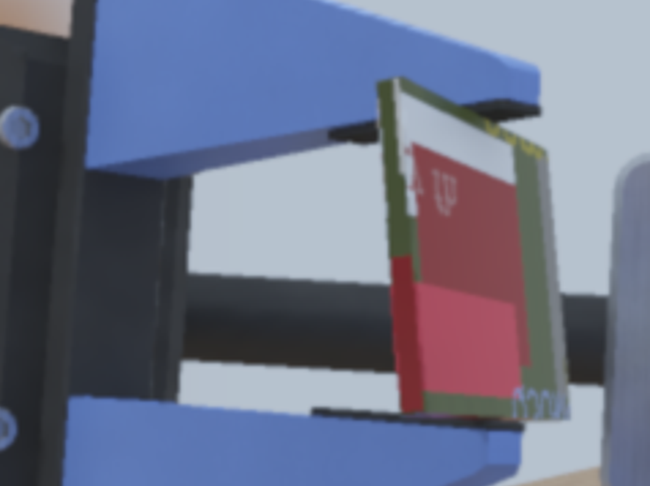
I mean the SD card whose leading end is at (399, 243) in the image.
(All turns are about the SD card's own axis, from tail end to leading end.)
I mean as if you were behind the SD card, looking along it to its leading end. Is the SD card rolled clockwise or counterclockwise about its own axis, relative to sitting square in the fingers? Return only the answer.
Clockwise
